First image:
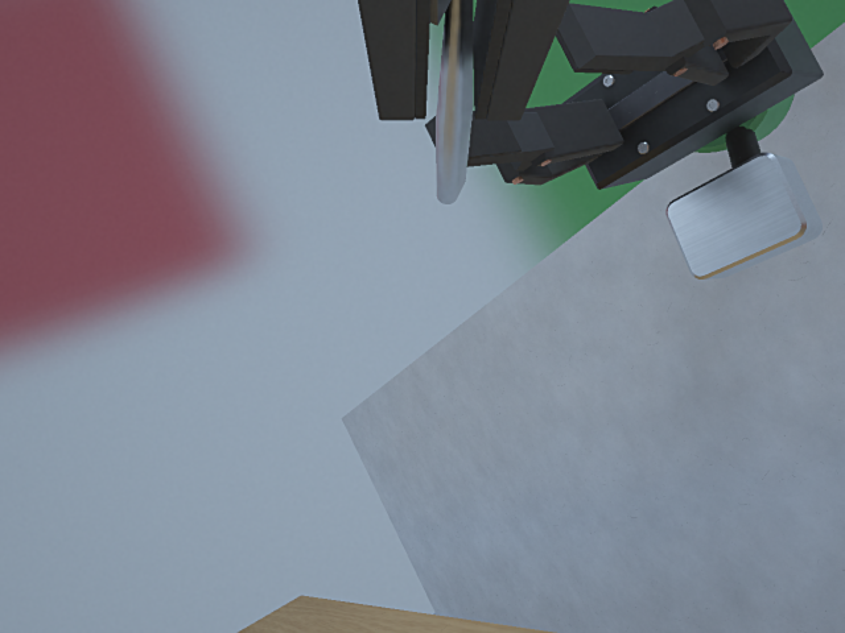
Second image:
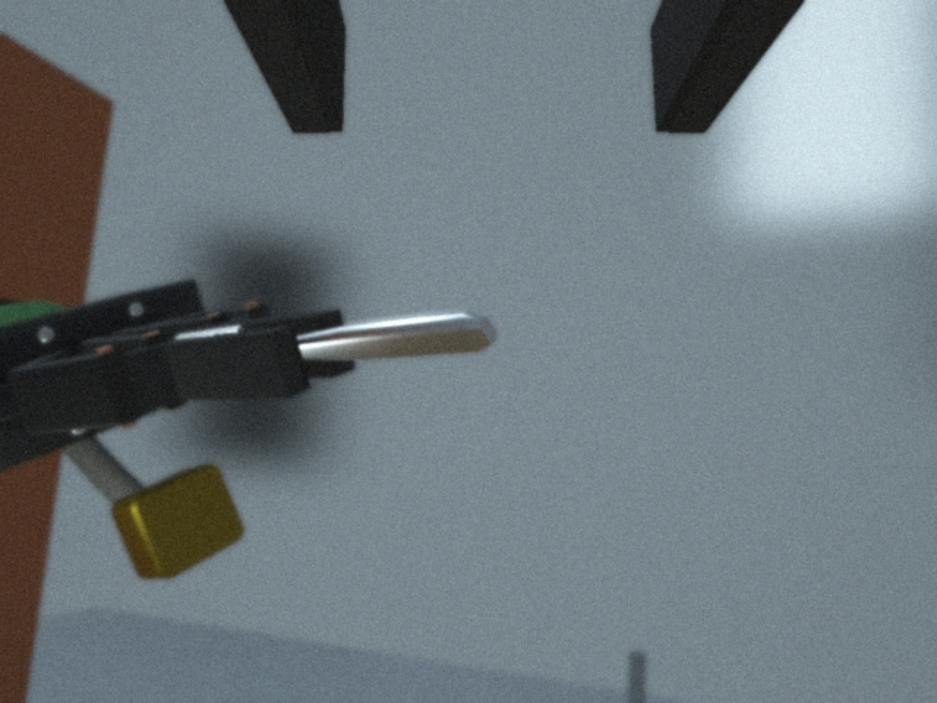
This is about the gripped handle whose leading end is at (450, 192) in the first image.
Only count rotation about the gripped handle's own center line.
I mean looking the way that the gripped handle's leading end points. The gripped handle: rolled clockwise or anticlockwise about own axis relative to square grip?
clockwise
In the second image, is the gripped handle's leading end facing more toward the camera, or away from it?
toward
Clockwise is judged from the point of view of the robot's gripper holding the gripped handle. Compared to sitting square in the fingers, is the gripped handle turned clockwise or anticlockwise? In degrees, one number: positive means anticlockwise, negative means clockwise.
-26
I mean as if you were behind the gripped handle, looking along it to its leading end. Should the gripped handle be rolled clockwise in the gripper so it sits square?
no
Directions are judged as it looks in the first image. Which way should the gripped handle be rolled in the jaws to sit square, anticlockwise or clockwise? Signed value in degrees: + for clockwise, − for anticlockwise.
-26
